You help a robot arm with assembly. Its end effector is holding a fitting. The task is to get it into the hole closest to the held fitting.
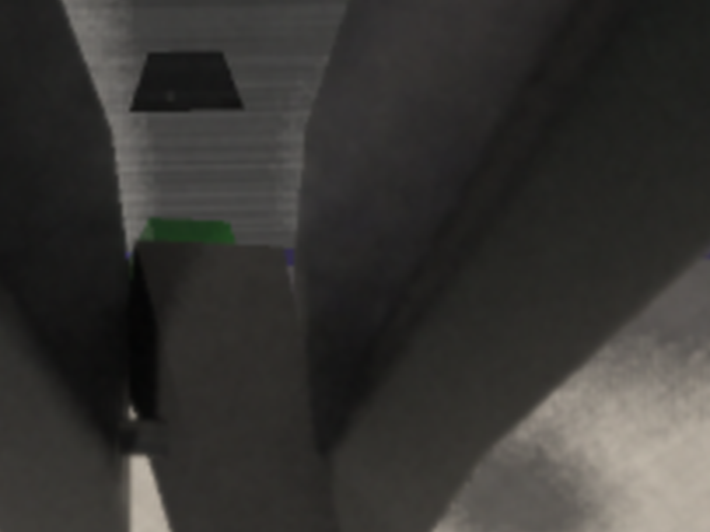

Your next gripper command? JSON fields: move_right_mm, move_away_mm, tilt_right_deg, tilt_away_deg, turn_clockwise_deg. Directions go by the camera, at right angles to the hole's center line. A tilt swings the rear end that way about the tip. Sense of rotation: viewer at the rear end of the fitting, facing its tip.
{"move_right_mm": 0.0, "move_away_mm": 0.0, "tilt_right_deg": -7, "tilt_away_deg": 0, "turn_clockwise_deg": -8}
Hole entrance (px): (186, 81)
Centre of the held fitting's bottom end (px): (185, 247)
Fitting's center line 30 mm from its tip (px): (247, 494)
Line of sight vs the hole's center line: 23 degrees
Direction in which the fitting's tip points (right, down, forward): [-0.13, -0.64, 0.76]
